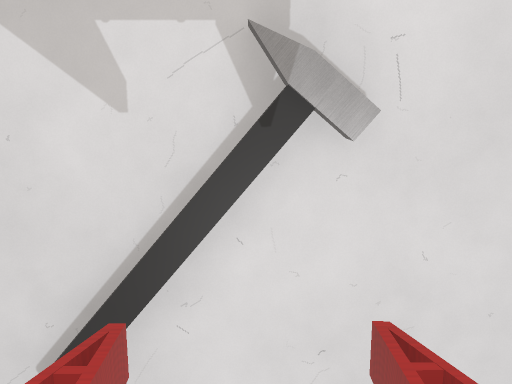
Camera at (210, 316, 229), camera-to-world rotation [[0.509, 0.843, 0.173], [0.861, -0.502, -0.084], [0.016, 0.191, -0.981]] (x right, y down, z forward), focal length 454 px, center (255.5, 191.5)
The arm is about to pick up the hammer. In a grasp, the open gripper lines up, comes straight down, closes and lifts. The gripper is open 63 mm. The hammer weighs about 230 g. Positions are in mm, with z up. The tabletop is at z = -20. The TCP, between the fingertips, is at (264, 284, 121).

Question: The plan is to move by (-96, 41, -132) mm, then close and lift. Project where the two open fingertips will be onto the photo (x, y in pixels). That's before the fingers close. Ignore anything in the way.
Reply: (157, 20) and (284, 20)

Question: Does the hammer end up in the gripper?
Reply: No.

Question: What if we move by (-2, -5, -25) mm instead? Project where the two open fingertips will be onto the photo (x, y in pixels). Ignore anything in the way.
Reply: (132, 311) and (333, 309)

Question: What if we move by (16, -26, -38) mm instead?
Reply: (118, 362) and (298, 360)
